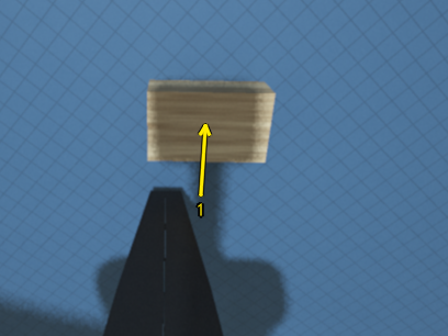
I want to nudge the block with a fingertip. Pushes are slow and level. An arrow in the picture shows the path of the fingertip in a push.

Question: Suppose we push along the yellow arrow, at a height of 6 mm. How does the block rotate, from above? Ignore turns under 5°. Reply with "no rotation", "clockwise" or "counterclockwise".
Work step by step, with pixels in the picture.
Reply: The push goes from (200, 195) to (205, 125).
In the picture, it goes mostly up.
The center of mass is at (206, 120).
The push's line passes through the center of mass.
Pushing up, through the center of mass, slides it with almost no turn.
Answer: no rotation
